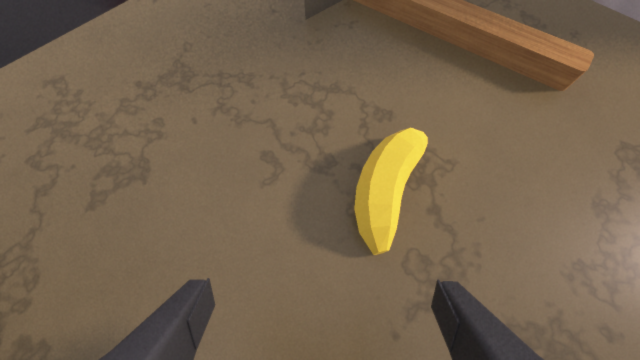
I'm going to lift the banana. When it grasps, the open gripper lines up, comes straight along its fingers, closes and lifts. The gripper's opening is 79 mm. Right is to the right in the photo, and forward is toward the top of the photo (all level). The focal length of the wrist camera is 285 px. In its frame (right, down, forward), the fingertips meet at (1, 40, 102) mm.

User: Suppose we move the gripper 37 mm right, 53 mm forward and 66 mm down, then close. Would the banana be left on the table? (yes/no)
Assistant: no

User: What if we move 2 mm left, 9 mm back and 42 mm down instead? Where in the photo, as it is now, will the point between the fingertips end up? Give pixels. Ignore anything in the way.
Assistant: (317, 318)

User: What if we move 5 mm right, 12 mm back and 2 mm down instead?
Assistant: (337, 331)

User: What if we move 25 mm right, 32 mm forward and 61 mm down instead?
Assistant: (364, 241)

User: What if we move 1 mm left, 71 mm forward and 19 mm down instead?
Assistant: (321, 147)
